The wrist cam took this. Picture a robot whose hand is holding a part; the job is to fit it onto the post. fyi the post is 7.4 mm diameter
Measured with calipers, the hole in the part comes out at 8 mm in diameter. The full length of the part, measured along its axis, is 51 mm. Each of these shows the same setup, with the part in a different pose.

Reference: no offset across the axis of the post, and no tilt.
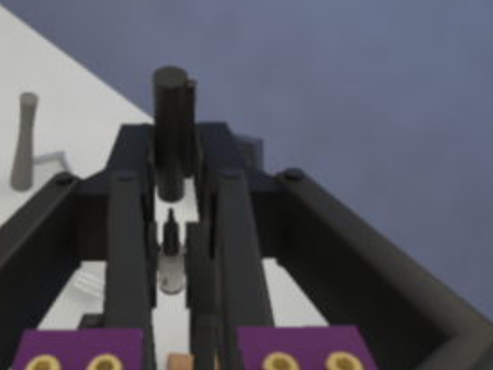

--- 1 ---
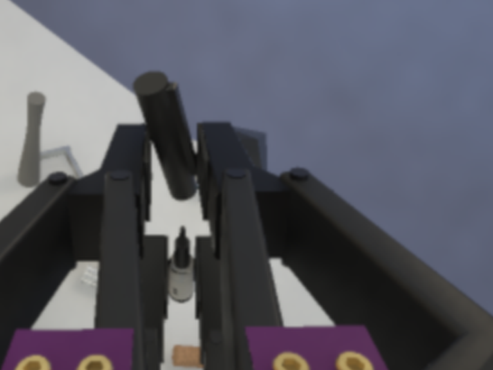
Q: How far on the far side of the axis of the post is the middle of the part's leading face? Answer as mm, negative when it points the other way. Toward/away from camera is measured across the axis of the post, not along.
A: 2.3
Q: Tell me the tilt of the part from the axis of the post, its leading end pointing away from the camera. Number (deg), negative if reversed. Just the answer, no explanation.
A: 1
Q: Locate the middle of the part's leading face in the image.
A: (183, 190)

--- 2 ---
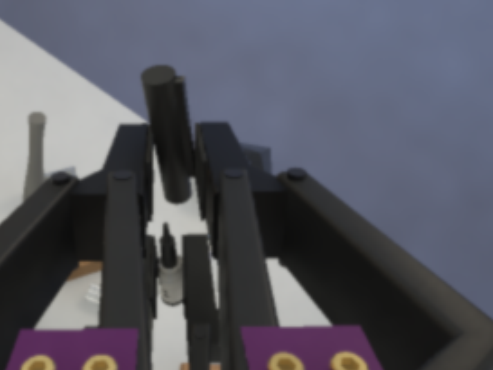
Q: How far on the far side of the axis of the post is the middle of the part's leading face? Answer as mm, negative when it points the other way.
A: -2.7
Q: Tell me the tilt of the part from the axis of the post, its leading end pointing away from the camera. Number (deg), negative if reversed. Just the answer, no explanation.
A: -2
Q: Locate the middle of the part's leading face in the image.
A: (178, 194)
